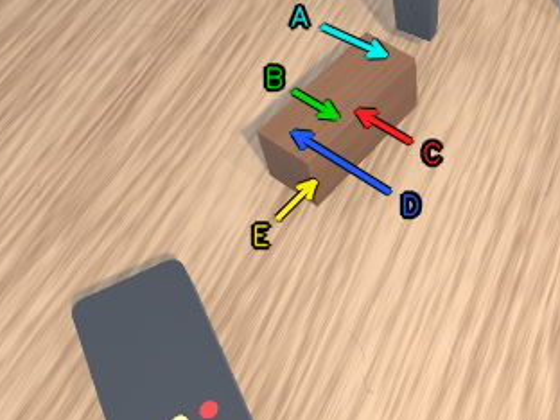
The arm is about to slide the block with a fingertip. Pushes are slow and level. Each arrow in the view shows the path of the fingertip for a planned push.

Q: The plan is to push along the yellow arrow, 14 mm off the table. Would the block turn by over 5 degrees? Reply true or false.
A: false
